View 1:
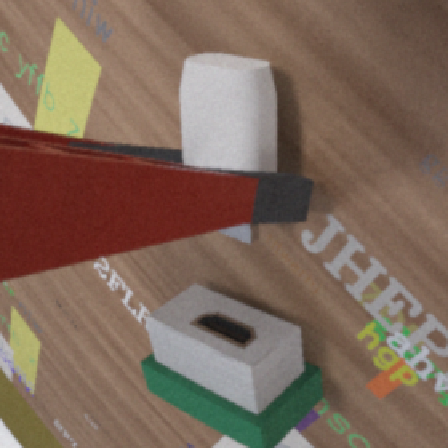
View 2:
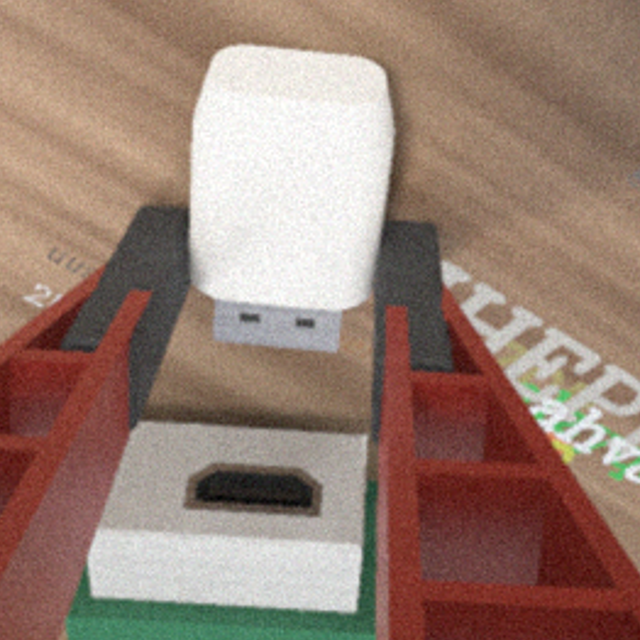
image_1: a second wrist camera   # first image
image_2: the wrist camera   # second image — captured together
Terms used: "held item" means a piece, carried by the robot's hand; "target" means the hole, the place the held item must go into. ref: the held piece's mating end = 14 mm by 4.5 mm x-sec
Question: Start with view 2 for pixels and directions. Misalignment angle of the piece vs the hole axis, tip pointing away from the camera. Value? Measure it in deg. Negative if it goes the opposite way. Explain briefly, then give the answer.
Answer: If it were straight, the piece would be seen about 43° from end-on
It's seen about 45° from end-on
Its tail end leans 45 - 43 = 2° further from the camera, so its tip points nearer to the camera
Final answer: -2
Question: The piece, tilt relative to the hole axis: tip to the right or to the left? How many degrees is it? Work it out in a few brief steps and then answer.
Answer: Tip at (276, 333)
30 mm back along its center line: (294, 119)
If it were straight, that would be at (282, 126)
The difference has a component of 12.6 px to the right
At about 9.99 px/mm, that's 12.6 / 9.99 = 1.3 mm
Its tail end leans asin(1.3 / 30) = 2° that way, so its tip points to the left
Final answer: 2 degrees left
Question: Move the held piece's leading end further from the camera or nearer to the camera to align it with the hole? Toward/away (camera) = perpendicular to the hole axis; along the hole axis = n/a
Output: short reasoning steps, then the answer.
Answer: View 2: tip at (276, 333), hole at (254, 488)
View 1: tip at (232, 230), hole at (225, 328)
Let g be the gap along the axis, d the offset away from view 2's camera, and s the offset to the right in view 2
s ≈ 2.3 mm
In view 2 it looks 17.1 mm out along the axis: 0.6 g + 0.8 d - 0.01 s = 17.1
In view 1 it looks 4.3 mm across the axis (right is positive): 0.68 d + 0.73 s = 4.3
Solving: g = 23.4 mm, d = 3.9 mm
Final answer: nearer
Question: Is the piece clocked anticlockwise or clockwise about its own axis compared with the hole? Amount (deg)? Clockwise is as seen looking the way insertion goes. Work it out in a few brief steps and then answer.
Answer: Across its tip, its midline runs from (215, 328) to (337, 339)
Matched to the hole, that would run from (215, 328) to (337, 339)
So it's rolled about 0°
Final answer: 0 degrees
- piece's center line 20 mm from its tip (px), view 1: (228, 139)
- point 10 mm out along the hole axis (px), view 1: (219, 291)
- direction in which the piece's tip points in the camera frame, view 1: [-0.05, 0.90, 0.43]
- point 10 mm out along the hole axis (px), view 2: (255, 436)
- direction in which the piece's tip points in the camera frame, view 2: [-0.11, 0.79, 0.60]
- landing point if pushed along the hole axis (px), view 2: (273, 463)
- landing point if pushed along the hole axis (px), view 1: (244, 321)
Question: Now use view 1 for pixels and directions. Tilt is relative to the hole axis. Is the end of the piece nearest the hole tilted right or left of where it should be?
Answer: left
